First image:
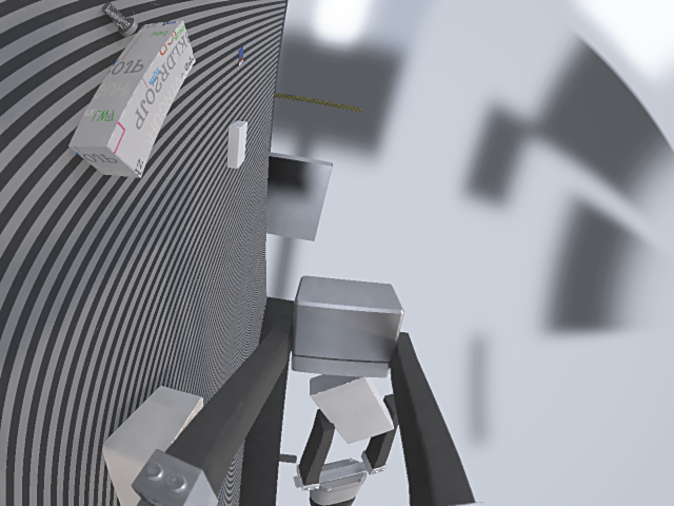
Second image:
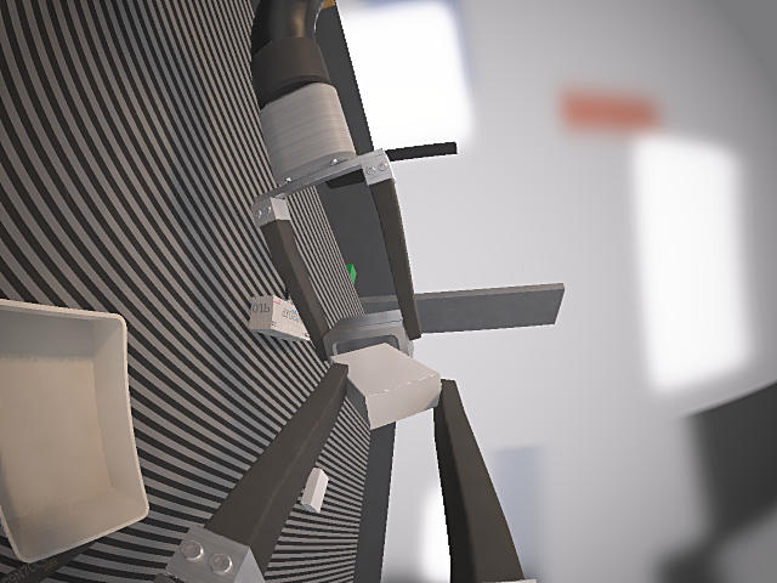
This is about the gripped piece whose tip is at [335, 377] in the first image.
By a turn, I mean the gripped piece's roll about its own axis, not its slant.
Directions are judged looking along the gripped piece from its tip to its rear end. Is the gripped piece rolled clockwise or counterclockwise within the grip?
clockwise
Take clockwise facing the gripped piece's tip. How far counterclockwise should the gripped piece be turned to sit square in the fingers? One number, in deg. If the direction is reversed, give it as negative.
17.4
